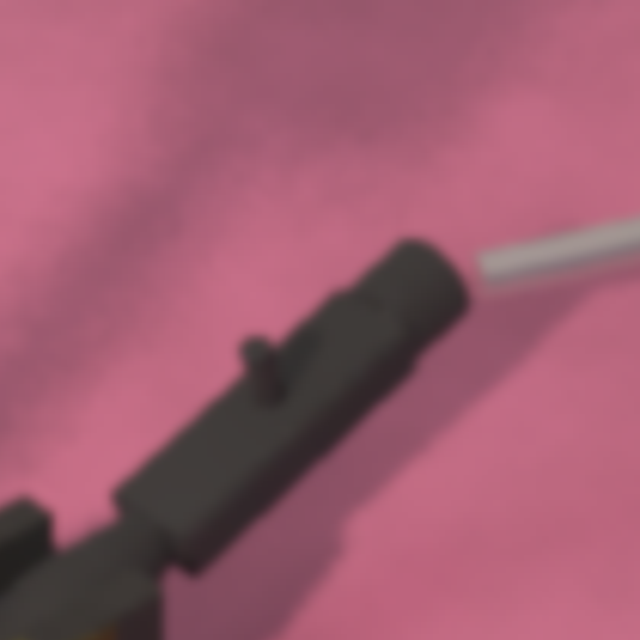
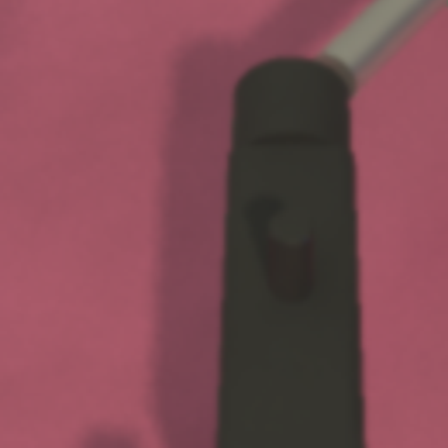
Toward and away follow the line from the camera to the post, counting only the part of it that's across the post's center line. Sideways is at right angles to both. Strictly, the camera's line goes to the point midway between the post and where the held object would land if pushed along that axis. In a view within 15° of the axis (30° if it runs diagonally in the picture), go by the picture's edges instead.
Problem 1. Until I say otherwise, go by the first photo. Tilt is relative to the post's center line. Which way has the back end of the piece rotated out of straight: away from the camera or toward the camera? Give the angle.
Toward the camera, 22°

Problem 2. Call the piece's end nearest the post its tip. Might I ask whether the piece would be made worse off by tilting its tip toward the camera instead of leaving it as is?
No

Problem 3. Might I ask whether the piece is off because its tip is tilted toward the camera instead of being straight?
No

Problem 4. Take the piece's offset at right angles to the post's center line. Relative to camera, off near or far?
Far

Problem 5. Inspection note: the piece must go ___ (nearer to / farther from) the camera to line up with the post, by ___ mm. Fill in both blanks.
Nearer to, 2 mm

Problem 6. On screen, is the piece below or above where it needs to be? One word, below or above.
above

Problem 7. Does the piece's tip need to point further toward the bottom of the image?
Yes

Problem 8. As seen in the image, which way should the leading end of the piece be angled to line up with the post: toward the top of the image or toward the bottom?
bottom

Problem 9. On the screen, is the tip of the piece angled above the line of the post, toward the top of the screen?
Yes
